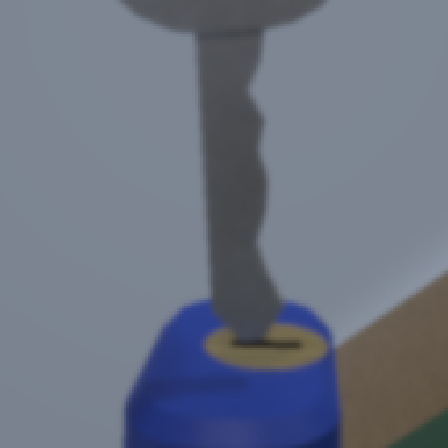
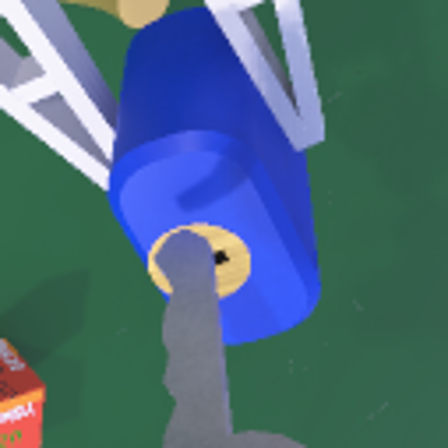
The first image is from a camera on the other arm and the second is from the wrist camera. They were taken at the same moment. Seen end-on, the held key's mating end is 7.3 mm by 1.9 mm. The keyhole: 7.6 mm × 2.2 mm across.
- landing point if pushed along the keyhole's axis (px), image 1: (251, 375)
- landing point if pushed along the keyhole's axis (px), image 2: (181, 216)
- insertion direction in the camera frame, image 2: [-0.01, -0.47, 0.88]
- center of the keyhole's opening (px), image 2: (199, 263)
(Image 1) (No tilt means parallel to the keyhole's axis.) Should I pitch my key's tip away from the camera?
Yes.
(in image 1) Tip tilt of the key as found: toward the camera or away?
As found, the tip is tilted 2° toward the camera.
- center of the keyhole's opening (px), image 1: (266, 344)
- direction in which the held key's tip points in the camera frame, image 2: [-0.10, -0.47, 0.88]
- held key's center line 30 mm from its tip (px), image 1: (231, 31)
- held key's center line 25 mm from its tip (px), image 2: (192, 412)
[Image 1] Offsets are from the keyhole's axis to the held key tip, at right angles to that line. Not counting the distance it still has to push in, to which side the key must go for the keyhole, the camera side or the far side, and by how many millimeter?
To the far side, 8.1 mm.
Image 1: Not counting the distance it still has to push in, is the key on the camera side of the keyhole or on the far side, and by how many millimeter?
On the camera side, 8.1 mm.
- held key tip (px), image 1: (251, 337)
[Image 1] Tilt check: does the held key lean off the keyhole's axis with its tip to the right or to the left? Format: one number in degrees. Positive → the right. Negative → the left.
+4
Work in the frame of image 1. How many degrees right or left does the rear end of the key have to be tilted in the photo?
4° right.
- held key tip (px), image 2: (180, 236)
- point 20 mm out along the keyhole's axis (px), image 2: (196, 394)
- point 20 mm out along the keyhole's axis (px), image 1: (266, 156)
